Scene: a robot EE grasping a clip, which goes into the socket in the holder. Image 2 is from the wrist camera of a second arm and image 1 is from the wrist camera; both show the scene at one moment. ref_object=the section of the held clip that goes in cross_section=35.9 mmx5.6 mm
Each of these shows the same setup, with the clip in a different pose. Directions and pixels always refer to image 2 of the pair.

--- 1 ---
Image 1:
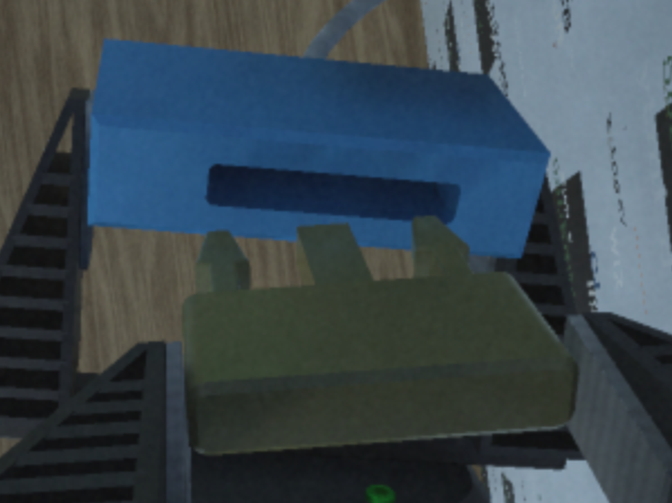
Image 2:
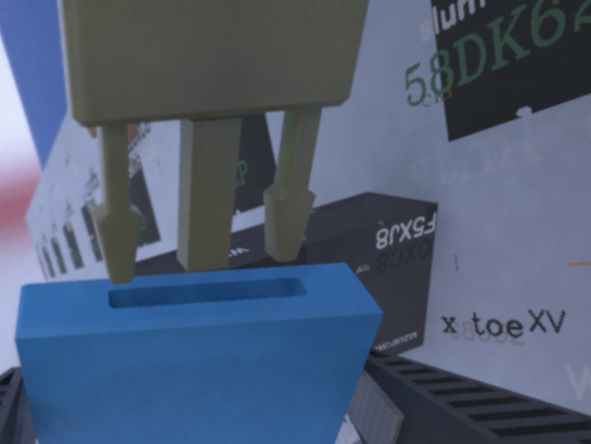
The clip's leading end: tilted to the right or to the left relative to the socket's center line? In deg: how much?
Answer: right, 1.1°
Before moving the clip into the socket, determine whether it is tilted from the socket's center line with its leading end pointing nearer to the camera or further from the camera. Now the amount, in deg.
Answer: nearer, 5.0°
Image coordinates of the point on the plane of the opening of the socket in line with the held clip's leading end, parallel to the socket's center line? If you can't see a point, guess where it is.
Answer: [198, 305]

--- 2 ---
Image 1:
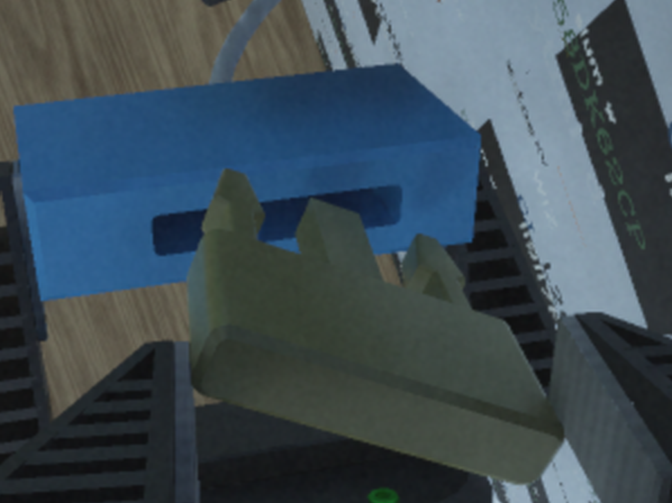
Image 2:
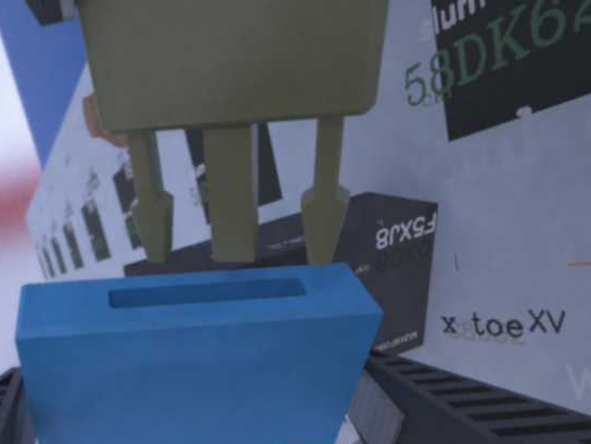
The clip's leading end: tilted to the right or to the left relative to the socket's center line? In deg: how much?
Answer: right, 8.6°
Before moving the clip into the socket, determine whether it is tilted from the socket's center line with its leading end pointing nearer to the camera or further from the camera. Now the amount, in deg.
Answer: further, 1.8°
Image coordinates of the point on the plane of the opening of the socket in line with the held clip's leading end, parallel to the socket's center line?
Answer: [232, 285]

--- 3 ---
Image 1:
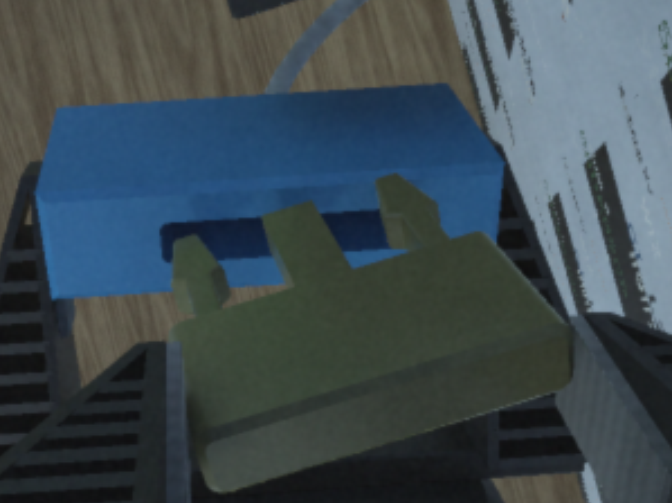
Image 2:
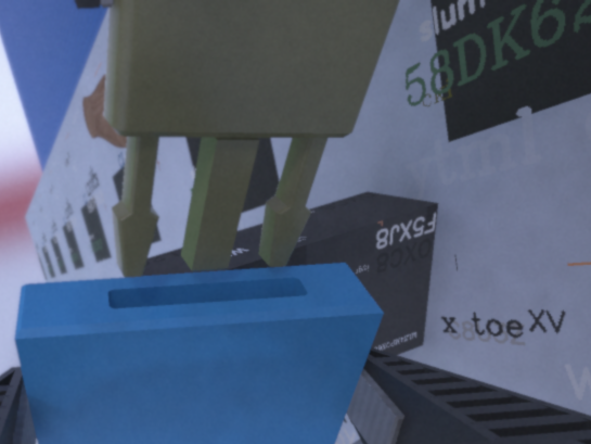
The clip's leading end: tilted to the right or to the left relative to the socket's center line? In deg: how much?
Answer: left, 6.7°
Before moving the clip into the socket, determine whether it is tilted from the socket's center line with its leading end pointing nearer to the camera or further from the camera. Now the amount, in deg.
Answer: nearer, 1.4°
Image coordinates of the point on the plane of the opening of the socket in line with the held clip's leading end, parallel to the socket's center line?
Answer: [202, 282]
